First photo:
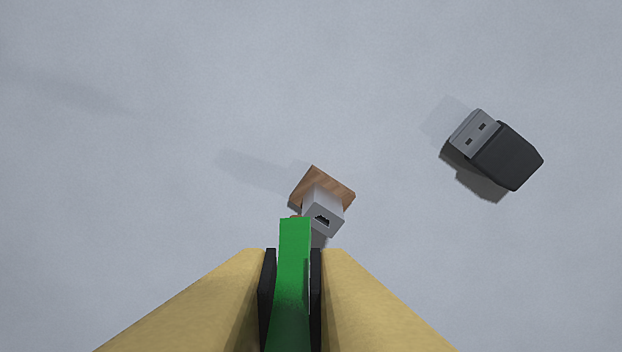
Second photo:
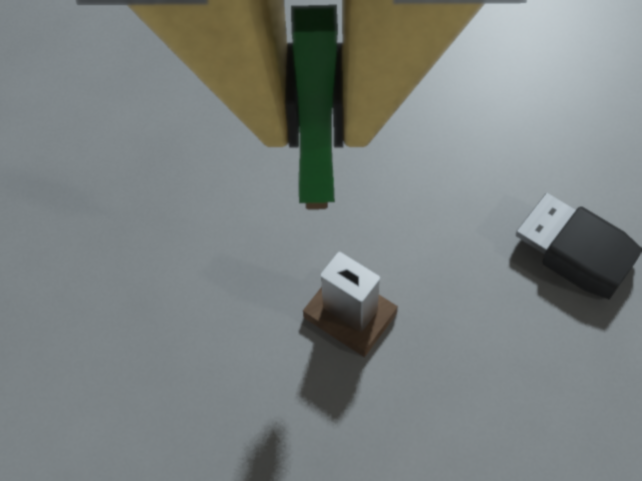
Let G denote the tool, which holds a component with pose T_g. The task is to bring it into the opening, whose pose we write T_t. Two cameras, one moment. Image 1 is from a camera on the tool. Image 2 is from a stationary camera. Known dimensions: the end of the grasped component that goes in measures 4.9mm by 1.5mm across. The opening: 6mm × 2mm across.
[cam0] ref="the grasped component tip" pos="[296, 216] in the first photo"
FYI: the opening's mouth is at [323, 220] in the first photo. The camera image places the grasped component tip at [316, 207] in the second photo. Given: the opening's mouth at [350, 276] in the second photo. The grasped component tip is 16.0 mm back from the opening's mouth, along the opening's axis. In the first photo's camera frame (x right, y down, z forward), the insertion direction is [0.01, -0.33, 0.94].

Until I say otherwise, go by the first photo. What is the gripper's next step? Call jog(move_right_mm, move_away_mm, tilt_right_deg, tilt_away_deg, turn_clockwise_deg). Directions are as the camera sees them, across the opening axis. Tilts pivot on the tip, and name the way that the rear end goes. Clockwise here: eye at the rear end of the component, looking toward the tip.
jog(7.7, 8.5, -1, 0, 38)
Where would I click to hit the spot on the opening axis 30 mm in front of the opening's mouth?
[324, 273]
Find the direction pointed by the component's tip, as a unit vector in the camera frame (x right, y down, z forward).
[-0.01, -0.33, 0.95]
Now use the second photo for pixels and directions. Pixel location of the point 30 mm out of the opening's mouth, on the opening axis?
[350, 210]
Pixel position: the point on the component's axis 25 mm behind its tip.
[315, 142]
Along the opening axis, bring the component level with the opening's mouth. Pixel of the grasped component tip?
[318, 242]
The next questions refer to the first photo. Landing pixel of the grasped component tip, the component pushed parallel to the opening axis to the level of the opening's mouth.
[298, 194]
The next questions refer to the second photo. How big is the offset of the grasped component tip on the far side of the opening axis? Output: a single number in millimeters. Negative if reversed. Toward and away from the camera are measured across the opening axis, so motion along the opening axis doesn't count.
9
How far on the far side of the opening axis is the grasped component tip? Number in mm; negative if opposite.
9
